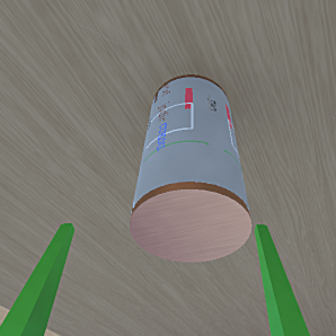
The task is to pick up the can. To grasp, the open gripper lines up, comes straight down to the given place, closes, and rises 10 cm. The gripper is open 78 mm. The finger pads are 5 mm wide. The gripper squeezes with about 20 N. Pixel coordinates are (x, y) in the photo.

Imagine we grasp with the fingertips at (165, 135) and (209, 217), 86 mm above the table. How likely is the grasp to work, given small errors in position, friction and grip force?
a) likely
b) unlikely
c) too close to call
a
